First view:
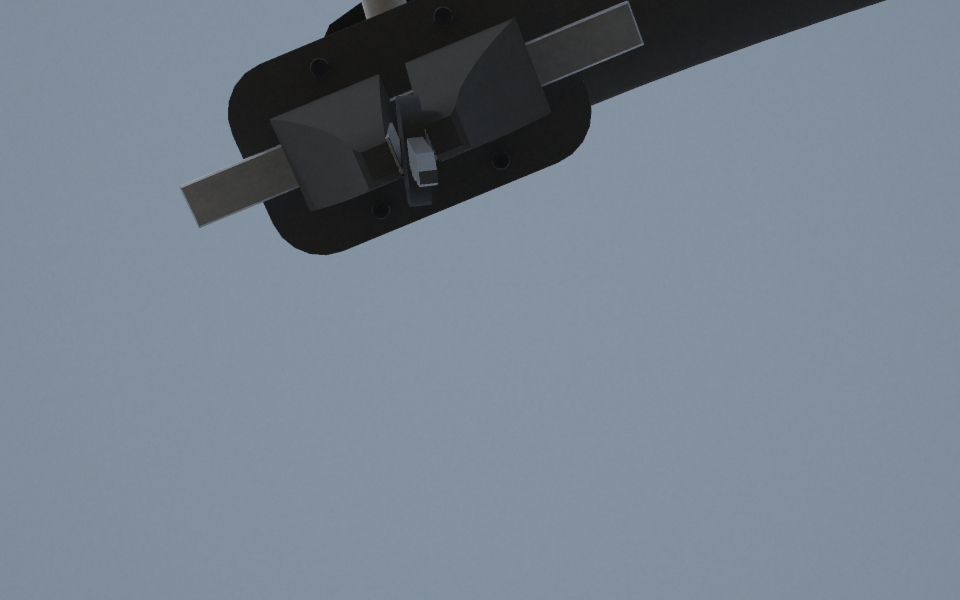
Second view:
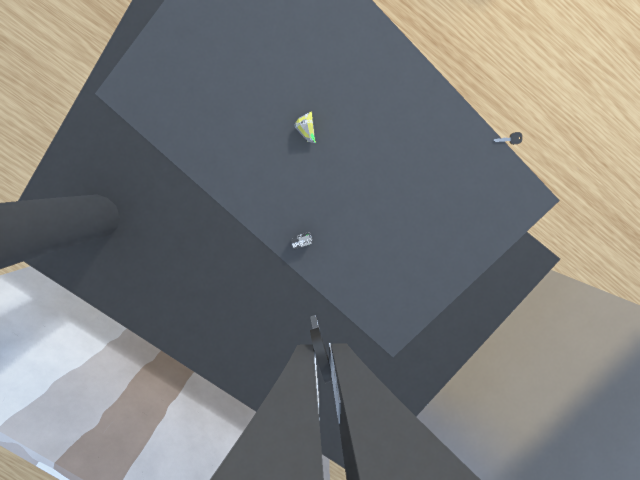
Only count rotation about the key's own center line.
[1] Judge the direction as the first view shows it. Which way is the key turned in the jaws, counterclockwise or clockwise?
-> clockwise
